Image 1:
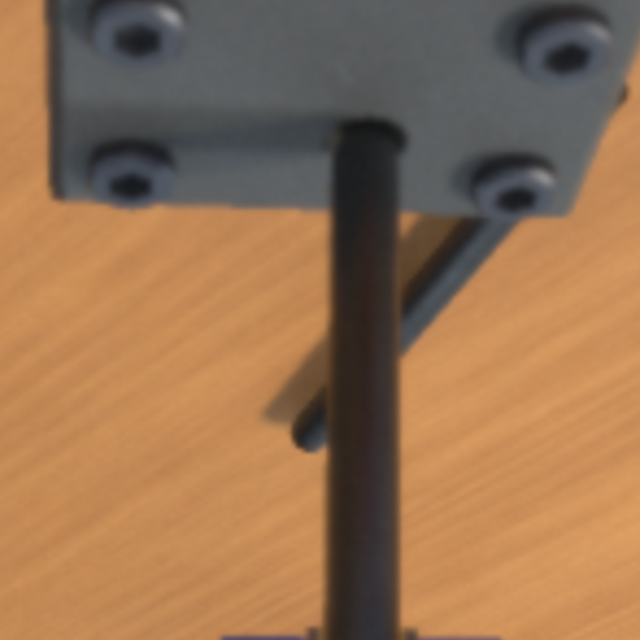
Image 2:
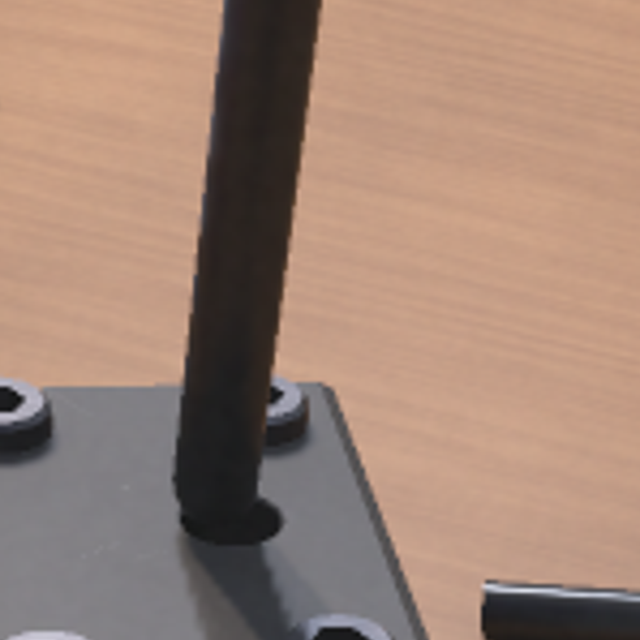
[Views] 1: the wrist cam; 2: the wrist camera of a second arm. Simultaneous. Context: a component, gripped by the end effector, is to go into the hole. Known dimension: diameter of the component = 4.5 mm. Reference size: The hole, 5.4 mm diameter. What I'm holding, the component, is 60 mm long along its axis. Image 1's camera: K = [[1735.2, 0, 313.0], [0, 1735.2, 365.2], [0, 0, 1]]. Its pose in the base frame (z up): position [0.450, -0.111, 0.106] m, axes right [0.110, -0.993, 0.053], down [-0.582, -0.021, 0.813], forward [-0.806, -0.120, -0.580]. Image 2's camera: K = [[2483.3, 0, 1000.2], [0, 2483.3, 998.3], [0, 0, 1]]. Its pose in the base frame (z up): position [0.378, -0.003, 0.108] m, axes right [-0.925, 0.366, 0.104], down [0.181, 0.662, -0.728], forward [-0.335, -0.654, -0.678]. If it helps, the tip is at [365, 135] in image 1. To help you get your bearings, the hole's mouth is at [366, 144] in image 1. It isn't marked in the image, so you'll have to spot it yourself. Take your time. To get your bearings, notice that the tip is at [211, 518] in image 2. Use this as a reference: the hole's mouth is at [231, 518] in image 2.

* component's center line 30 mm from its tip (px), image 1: [362, 579]
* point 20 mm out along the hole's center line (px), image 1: [385, 410]
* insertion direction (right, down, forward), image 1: [-0.04, -0.86, 0.51]
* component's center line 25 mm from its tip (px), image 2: [262, 94]
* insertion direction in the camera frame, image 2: [-0.18, 0.74, 0.65]
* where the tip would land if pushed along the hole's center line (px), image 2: [211, 521]
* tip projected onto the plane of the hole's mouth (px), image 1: [364, 133]
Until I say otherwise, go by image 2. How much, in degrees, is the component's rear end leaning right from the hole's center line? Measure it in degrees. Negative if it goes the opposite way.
7
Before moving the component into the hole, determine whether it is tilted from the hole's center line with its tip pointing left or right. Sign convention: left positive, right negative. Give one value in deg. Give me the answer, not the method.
7
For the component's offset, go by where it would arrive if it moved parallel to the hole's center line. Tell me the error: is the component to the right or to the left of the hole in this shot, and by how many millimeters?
To the left, 1 millimeter
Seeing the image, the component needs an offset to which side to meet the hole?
The right
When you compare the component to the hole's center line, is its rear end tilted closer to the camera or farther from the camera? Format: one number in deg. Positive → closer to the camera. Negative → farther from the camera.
2
